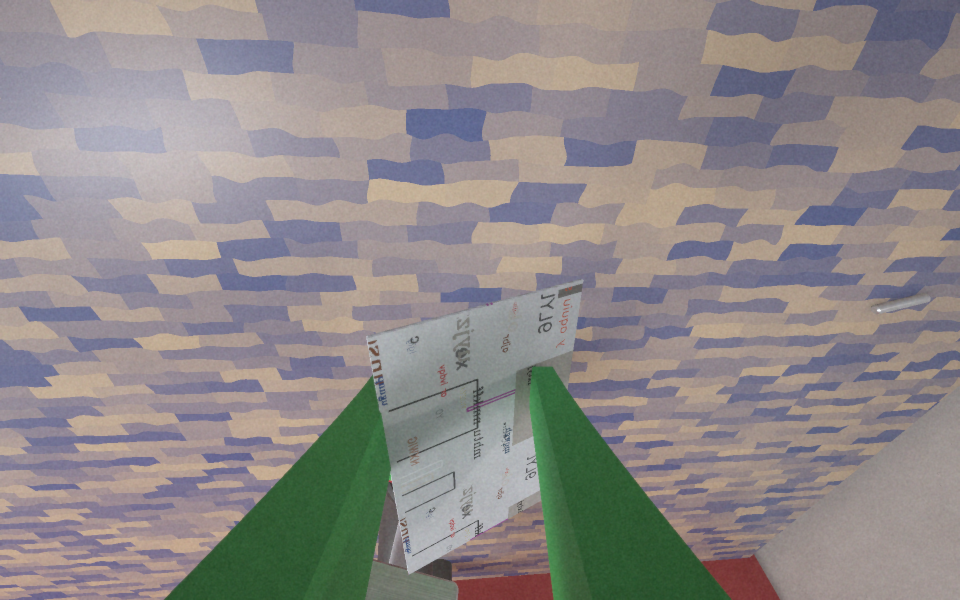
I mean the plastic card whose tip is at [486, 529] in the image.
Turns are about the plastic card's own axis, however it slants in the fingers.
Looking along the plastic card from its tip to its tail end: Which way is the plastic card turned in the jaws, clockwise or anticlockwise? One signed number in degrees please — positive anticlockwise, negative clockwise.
-28
